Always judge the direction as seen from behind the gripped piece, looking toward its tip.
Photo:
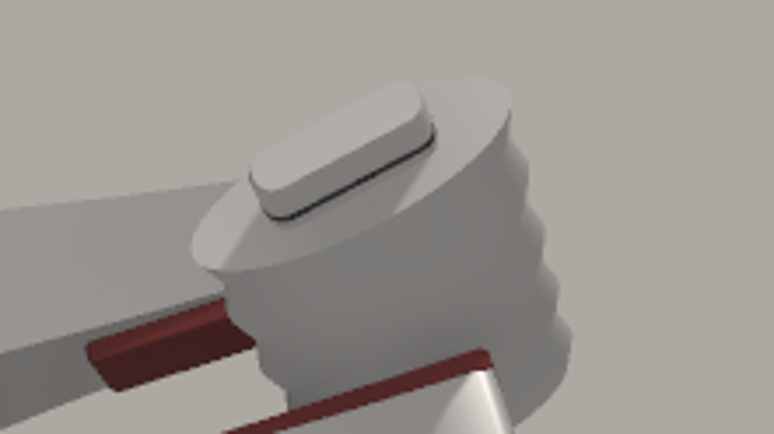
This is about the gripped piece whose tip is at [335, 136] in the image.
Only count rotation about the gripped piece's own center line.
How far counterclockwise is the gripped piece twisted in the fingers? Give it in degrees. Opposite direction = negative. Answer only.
-10
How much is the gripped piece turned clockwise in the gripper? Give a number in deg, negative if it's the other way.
10
